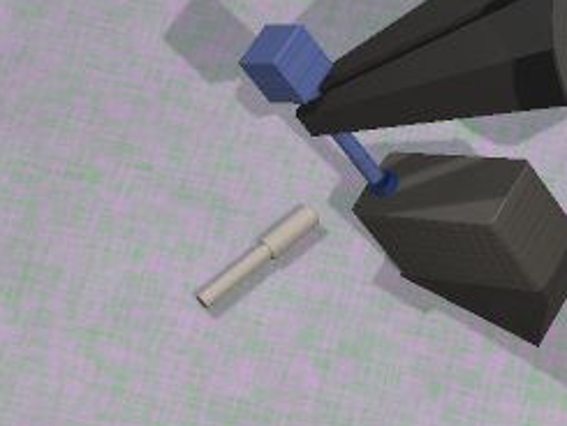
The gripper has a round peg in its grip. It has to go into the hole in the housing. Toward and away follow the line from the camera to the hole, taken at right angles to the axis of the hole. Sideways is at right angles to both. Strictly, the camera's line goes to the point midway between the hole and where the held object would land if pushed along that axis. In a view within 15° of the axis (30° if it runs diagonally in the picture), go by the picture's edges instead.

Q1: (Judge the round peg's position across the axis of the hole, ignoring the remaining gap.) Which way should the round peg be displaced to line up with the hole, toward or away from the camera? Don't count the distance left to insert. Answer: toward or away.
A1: toward

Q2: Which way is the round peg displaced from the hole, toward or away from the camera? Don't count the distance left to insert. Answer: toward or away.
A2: away

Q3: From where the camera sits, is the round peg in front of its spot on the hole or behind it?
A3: behind
